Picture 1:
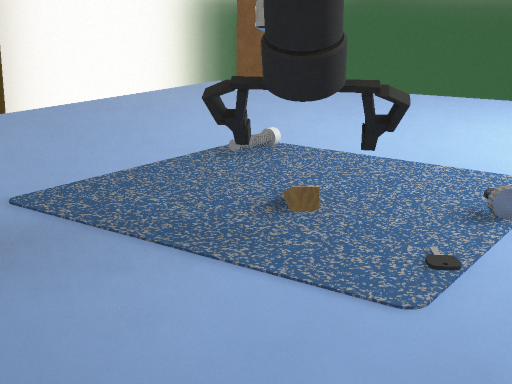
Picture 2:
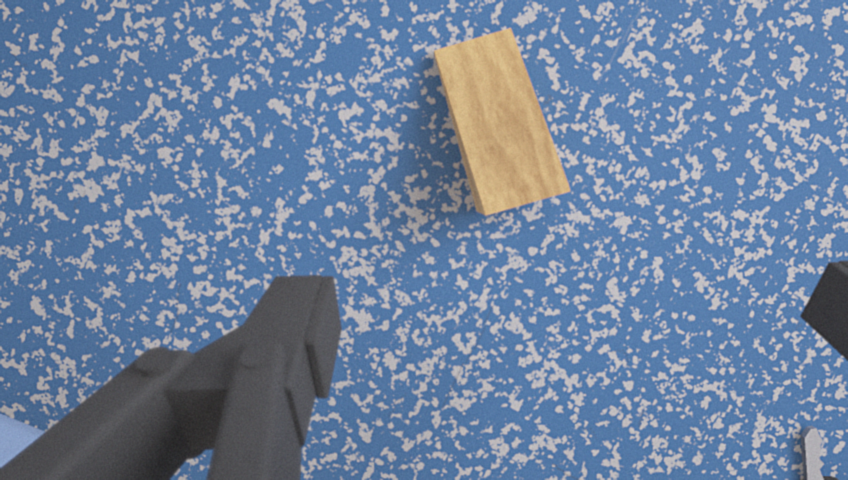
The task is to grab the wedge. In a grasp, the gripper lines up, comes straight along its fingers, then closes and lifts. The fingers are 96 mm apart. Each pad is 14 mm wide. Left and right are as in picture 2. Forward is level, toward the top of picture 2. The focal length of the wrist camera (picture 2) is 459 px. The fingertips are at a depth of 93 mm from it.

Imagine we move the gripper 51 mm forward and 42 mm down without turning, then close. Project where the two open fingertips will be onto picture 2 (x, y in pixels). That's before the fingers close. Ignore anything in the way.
(362, 89) and (703, 80)

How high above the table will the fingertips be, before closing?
24 mm

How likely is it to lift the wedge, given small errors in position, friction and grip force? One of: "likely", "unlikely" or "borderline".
unlikely
